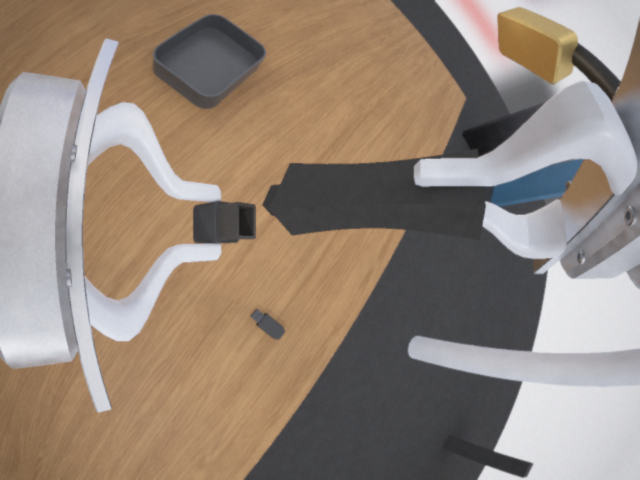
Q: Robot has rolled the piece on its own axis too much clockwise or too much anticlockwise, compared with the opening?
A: clockwise
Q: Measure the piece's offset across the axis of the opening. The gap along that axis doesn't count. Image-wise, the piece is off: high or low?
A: High
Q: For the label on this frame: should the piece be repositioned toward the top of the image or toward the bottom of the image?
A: Bottom
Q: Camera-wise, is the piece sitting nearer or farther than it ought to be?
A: farther
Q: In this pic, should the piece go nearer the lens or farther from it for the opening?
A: Nearer
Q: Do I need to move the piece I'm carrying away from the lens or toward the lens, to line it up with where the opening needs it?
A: I need to move it toward the lens.
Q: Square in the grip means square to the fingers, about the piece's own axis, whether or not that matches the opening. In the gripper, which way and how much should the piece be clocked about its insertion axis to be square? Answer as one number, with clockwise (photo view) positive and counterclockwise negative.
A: -10.0°
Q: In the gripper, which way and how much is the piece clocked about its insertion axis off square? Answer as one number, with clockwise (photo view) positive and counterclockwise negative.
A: 10.0°
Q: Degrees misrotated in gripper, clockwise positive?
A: +10.0°
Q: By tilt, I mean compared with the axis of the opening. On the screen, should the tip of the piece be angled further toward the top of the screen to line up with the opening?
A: No
